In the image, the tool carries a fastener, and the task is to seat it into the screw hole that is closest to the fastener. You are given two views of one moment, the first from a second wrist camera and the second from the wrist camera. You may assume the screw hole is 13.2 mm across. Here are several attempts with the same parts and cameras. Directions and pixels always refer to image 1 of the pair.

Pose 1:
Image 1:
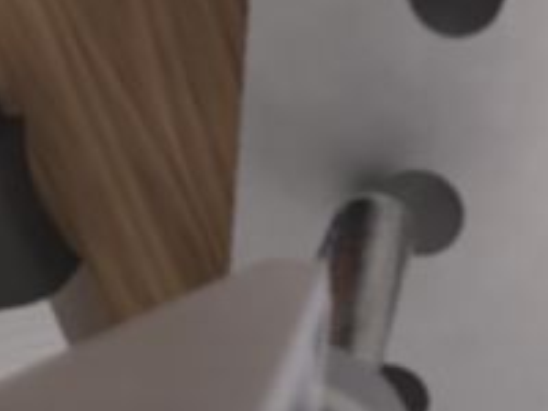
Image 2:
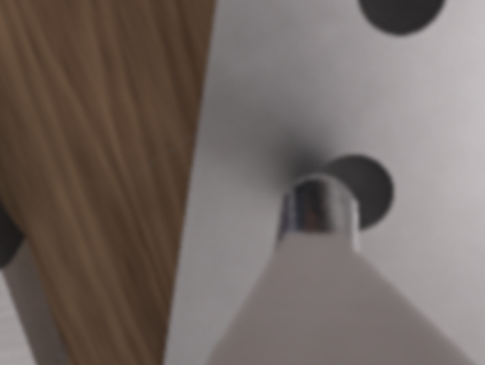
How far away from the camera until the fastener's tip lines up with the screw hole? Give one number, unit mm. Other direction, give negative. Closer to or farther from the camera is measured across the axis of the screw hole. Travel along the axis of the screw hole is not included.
-2
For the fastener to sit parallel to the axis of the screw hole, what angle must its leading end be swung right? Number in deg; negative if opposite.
-2

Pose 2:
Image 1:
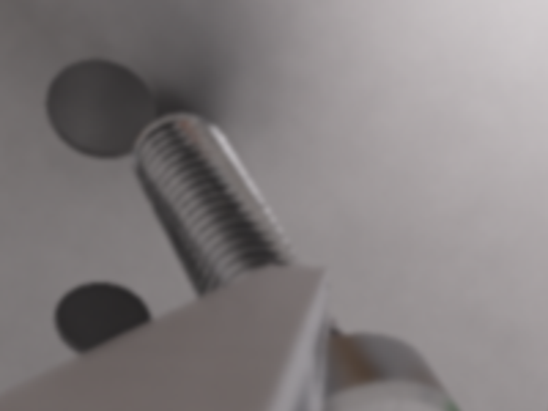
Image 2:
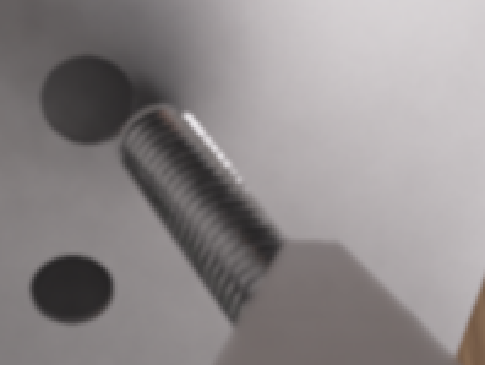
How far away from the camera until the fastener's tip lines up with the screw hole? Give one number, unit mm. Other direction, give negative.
-3
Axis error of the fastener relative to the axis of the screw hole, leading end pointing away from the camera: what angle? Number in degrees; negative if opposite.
-4
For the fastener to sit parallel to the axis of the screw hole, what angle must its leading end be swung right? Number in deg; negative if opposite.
16

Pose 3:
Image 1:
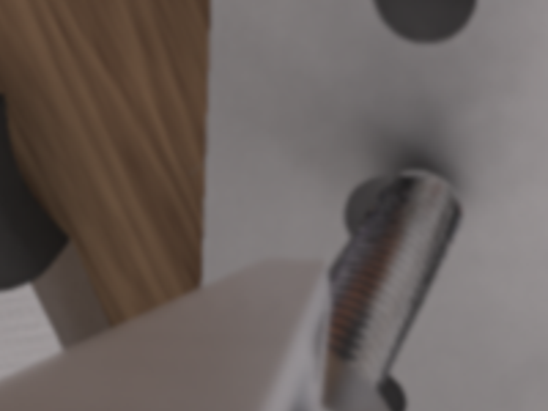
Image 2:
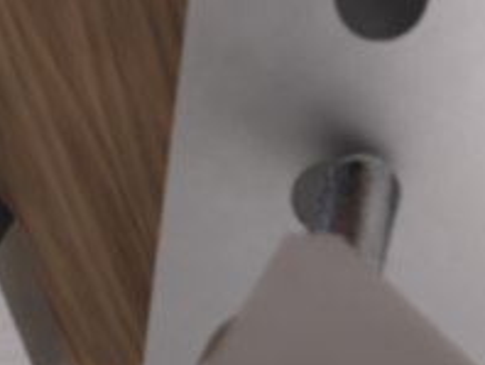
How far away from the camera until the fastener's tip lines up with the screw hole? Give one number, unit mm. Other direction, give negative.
4
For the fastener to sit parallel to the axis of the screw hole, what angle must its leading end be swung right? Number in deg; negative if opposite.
-7
